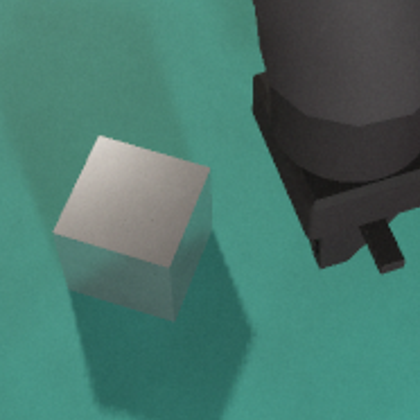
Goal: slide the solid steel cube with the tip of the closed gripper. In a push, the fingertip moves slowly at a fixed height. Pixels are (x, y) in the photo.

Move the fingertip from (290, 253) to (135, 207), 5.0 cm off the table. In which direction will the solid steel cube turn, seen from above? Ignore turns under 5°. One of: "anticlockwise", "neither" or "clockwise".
neither
